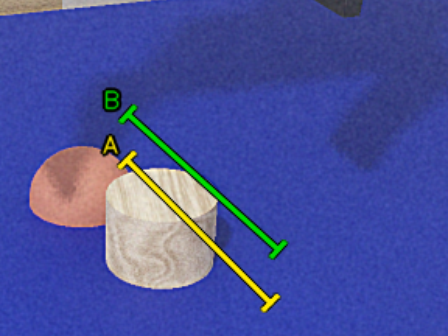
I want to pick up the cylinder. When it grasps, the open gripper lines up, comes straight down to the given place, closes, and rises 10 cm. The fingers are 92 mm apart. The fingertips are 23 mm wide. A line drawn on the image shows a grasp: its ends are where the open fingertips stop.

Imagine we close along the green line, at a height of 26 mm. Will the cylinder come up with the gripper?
No
